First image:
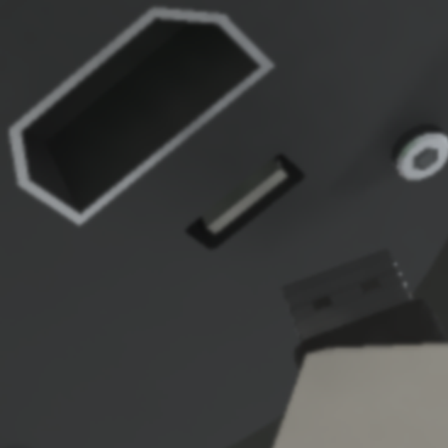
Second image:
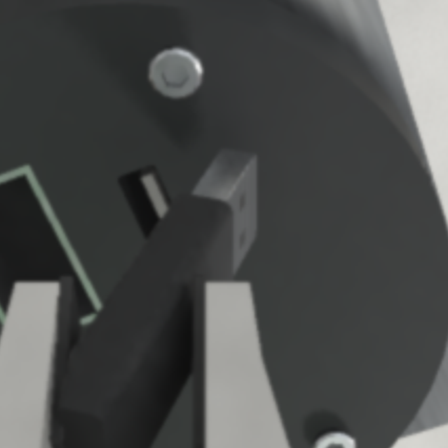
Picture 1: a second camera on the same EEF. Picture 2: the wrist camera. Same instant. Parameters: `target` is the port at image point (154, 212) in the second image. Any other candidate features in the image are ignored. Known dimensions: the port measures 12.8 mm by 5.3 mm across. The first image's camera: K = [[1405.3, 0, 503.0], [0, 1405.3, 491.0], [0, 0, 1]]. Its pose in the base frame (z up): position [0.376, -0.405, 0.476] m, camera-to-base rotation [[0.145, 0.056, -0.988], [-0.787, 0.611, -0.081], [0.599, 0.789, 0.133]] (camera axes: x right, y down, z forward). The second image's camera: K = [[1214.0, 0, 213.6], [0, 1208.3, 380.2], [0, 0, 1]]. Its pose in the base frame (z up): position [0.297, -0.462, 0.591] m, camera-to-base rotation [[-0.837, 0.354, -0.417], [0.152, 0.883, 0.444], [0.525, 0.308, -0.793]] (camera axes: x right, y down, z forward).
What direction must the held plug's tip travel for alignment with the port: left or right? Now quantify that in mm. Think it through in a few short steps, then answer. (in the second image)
Tip at (239, 192), port at (154, 212)
Gap along the axis ≈ 6.0 mm
Pushed straight in, it lands at (237, 171)
Its miss has a component of 83.3 px right
Scale that way ≈ 7.87 px/mm
Offset = 83.3 / 7.87 = 10.6 mm
Answer: 10.6 mm left

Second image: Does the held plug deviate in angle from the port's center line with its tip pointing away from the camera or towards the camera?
Towards

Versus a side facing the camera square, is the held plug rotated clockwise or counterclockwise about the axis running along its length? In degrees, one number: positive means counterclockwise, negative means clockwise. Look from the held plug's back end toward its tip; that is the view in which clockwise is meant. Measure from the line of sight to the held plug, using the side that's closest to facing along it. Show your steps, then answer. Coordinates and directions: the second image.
Across its tip, its midline runs from (221, 189) to (256, 195)
Square to the camera, that would run from (223, 183) to (254, 202)
So it's rolled about 26° counterclockwise
Answer: 26

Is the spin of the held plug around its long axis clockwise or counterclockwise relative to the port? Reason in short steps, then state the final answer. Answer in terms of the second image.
Across its tip, its midline runs from (221, 189) to (256, 195)
Matched to the port, that would run from (223, 195) to (255, 189)
So it's rolled about 21° clockwise
Answer: Clockwise

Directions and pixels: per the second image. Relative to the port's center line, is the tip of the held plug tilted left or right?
Right

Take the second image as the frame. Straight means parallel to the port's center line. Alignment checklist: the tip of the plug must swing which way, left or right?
left

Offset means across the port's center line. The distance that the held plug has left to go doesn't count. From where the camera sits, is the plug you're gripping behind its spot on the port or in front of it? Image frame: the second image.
In front

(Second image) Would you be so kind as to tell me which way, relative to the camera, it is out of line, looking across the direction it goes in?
Toward the camera
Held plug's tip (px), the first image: (339, 283)
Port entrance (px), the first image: (245, 203)
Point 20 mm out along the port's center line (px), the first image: (327, 348)
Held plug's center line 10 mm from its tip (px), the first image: (362, 333)
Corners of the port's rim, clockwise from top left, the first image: (182, 230), (280, 151), (307, 176), (212, 252)
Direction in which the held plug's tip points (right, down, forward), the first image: [-0.31, -0.62, 0.72]
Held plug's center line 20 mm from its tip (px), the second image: (181, 286)
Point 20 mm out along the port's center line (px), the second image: (150, 291)
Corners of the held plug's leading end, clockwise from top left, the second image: (221, 146), (257, 152), (256, 236), (222, 230)
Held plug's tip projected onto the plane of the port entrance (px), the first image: (316, 243)

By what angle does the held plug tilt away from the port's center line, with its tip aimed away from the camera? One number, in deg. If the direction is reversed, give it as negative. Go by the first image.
21

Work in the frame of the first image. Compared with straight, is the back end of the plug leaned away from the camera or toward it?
Toward the camera
